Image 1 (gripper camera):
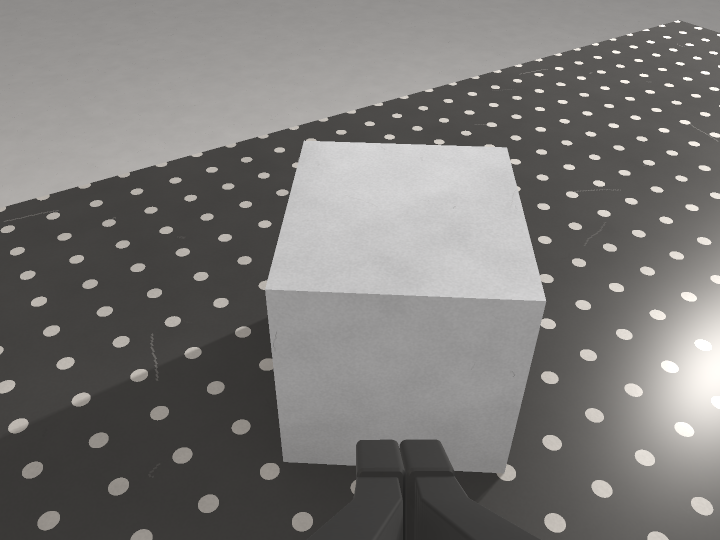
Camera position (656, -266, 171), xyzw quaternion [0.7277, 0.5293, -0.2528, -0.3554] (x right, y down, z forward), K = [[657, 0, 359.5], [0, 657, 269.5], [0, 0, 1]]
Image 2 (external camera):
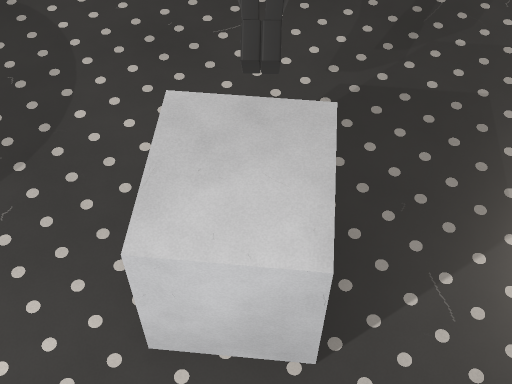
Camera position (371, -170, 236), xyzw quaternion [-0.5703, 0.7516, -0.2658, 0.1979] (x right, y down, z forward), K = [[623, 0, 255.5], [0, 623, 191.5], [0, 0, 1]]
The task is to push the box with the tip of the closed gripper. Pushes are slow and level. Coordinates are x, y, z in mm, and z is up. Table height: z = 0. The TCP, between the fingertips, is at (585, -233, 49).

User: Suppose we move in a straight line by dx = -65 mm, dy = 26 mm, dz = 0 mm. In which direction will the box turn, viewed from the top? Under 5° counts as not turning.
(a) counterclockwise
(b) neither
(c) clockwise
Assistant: b

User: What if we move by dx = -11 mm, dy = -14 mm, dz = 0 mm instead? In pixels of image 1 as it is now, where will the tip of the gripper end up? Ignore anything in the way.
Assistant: (323, 473)

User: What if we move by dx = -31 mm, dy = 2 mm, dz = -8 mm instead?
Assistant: (361, 407)

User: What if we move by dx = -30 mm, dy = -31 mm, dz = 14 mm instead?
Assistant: (221, 382)

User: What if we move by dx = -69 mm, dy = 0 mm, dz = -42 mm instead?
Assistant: (318, 392)

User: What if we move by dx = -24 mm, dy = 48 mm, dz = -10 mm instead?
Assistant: (534, 391)
